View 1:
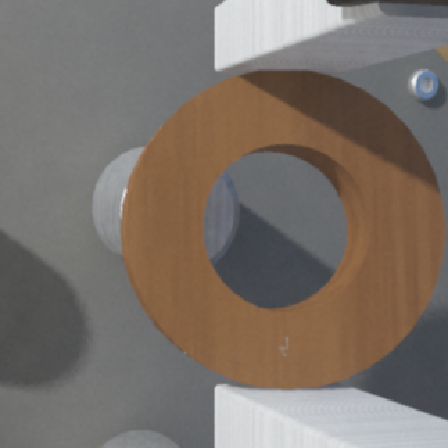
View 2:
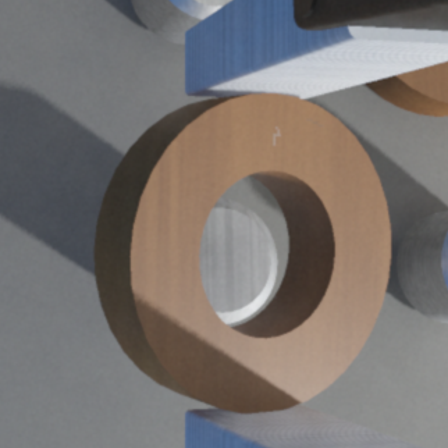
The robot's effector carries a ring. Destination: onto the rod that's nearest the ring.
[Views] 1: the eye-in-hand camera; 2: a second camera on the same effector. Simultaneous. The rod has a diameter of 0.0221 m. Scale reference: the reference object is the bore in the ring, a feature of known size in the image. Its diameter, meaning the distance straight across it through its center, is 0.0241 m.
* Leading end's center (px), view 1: (269, 229)
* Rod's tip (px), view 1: (185, 215)
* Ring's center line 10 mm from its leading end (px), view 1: (285, 227)
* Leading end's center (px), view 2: (225, 249)
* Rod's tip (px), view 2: (221, 260)
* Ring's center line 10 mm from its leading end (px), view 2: (267, 254)
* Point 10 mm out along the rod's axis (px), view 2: (243, 256)
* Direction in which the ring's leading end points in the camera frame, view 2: [-0.43, -0.05, 0.90]
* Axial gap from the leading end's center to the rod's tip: 18.2 mm
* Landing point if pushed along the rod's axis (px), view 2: (187, 257)
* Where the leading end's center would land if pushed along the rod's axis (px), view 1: (218, 217)

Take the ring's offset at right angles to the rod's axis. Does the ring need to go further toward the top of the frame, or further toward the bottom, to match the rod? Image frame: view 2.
Further toward the bottom

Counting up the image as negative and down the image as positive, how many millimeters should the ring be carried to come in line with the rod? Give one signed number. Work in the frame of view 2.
+1.6 mm

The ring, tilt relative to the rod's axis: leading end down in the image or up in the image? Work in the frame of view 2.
Up

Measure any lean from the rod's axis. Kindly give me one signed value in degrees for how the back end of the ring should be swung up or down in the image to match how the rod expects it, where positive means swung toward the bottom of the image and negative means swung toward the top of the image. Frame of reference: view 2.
-10.5°

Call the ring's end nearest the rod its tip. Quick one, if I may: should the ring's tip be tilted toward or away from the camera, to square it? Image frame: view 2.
Away

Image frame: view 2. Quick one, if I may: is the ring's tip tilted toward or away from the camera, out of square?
Toward

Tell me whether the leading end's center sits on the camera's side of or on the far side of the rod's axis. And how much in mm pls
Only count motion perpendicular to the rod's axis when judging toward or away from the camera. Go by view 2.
Camera's side, 6.0 mm
